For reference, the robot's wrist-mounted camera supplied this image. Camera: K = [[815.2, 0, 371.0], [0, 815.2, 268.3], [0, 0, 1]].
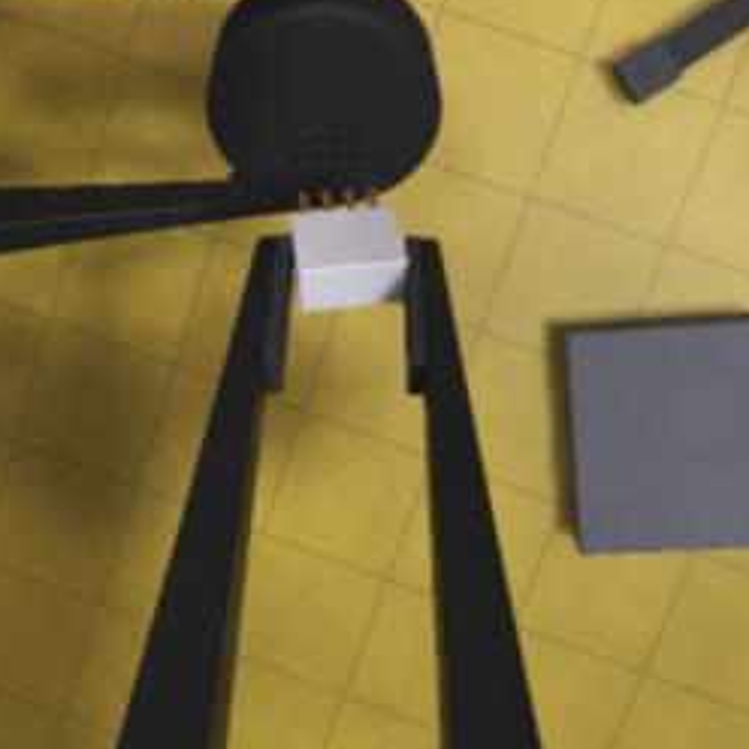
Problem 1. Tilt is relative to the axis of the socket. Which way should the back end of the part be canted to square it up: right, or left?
It should be canted left.
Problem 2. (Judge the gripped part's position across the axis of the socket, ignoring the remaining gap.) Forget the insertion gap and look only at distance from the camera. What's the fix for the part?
Move it away from the camera.
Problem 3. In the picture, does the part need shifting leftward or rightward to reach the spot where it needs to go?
It needs shifting leftward.
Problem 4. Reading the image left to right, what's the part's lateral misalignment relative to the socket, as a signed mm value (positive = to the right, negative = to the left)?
+1.8 mm
